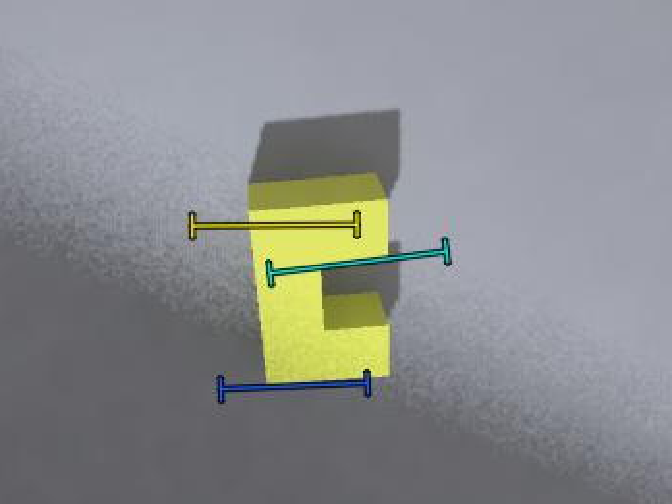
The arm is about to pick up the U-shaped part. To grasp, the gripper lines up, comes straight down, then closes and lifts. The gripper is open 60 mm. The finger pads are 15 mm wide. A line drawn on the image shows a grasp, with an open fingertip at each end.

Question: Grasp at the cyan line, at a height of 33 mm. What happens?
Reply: The fingers miss it, and close on air.
